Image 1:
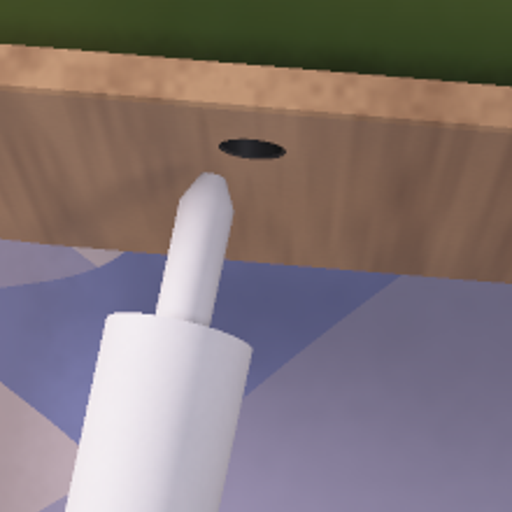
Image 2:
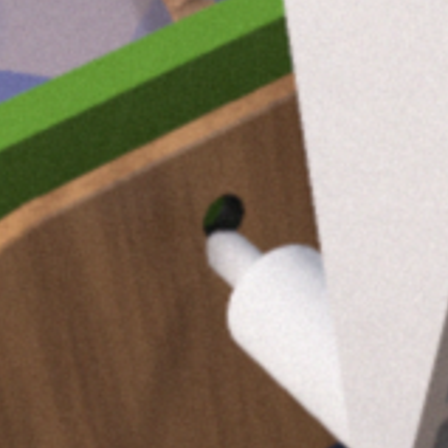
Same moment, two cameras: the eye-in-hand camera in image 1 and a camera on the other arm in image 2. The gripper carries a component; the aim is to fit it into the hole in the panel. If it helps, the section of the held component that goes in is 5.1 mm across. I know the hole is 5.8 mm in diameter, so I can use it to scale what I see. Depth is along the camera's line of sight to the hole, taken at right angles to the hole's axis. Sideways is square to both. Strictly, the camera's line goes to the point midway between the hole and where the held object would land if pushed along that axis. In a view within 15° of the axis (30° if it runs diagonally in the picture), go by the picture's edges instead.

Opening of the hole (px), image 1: (252, 149)
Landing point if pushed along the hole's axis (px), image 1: (215, 147)
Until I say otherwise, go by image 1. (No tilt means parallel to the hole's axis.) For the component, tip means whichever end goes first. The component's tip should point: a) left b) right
a
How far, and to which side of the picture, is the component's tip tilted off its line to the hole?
6.9° to the right
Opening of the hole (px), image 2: (223, 217)
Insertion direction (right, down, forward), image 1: [0.08, -1.00, 0.04]
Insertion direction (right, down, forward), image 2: [-0.62, -0.43, 0.66]
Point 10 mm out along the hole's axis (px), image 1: (242, 255)
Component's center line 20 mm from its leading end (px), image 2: (303, 320)
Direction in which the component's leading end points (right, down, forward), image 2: [-0.52, -0.48, 0.71]
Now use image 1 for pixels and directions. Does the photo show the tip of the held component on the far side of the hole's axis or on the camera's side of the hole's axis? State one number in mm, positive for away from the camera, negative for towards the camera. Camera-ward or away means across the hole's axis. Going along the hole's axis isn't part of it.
0.6
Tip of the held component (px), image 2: (215, 241)
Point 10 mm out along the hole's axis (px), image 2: (274, 250)
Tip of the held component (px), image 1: (213, 177)
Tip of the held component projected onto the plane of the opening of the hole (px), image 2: (201, 232)
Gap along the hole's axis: 2.8 mm
